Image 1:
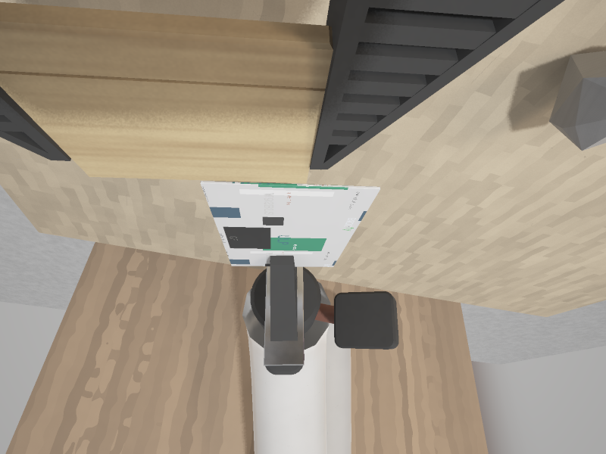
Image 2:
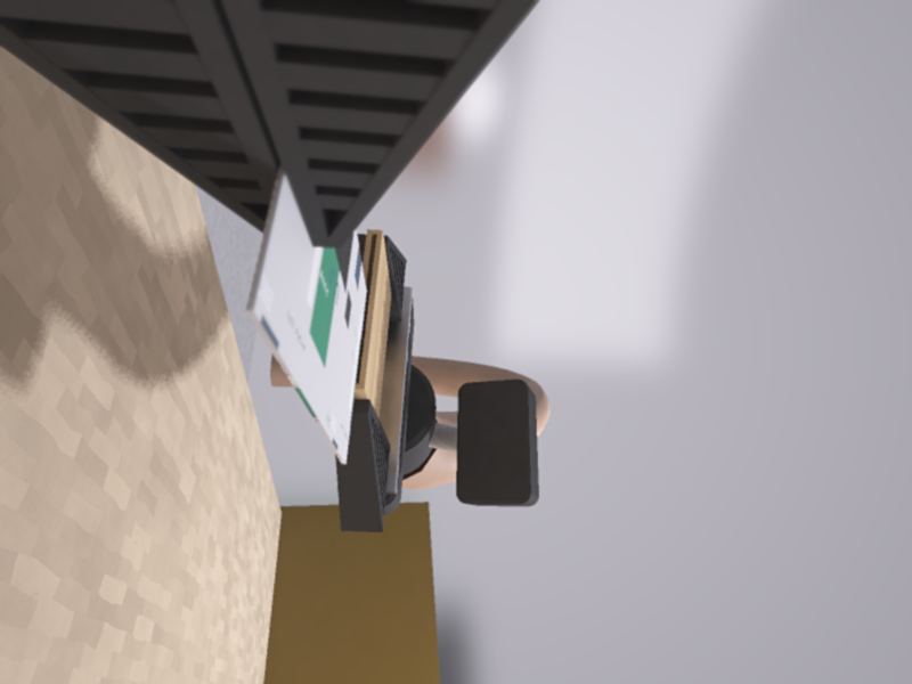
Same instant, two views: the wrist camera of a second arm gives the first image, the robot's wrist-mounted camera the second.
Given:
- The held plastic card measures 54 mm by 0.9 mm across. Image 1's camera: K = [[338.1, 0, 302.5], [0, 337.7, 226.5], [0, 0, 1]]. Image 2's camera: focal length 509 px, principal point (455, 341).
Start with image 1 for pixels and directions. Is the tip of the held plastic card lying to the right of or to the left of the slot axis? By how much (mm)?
25.3 mm right

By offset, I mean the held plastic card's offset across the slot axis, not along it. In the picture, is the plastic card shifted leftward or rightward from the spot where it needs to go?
It's shifted rightward.

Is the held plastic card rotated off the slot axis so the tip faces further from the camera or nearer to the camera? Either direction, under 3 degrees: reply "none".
none

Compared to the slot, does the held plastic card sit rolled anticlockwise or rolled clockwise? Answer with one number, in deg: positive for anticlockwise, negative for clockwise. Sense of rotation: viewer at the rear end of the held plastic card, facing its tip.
0
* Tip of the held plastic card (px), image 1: (292, 184)
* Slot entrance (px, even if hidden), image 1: (201, 171)
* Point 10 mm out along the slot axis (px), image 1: (208, 188)
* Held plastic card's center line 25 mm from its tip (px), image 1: (288, 218)
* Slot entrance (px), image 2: (366, 303)
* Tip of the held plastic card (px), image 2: (355, 370)
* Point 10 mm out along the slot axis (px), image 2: (362, 286)
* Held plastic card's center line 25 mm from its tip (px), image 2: (344, 332)
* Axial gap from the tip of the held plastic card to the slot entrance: 5.3 mm
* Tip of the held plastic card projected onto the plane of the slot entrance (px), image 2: (357, 377)
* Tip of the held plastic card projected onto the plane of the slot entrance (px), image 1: (293, 175)
